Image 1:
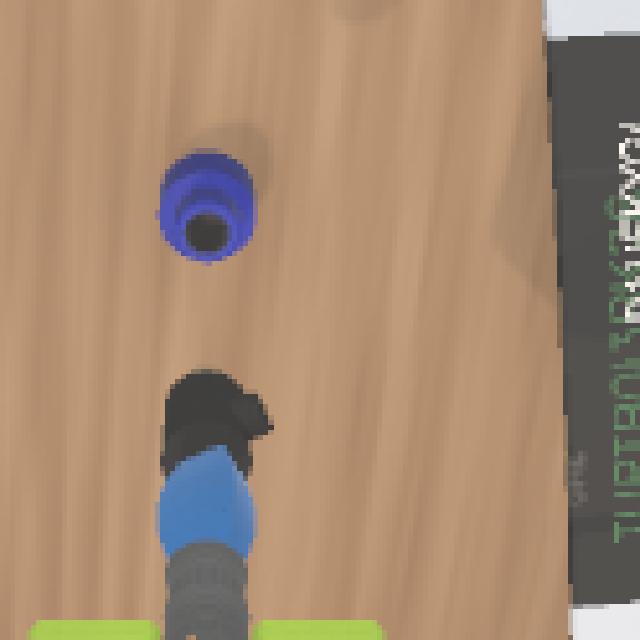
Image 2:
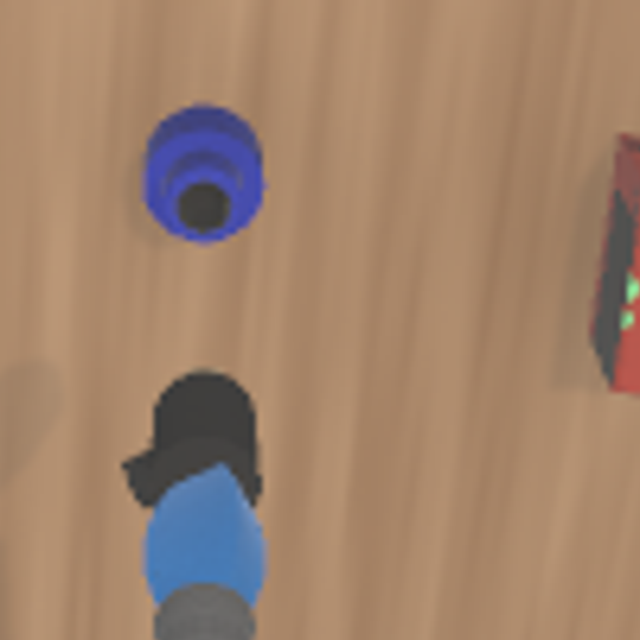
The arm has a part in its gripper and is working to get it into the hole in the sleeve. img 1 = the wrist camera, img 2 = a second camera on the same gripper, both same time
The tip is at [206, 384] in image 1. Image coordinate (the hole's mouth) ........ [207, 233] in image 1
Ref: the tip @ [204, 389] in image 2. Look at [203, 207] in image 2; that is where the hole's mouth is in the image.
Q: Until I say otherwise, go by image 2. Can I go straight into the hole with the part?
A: Yes. It's lined up and straight, so slide it straight in.
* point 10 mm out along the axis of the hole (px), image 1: [207, 264]
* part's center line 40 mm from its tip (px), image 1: [206, 599]
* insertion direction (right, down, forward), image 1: [0.00, -0.58, 0.81]
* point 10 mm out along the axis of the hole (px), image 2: [204, 244]
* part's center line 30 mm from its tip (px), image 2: [204, 578]
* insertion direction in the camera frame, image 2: [0.00, -0.58, 0.81]
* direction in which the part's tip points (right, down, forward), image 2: [0.00, -0.58, 0.81]
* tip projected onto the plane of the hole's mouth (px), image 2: [203, 206]
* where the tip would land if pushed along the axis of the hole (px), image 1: [207, 234]
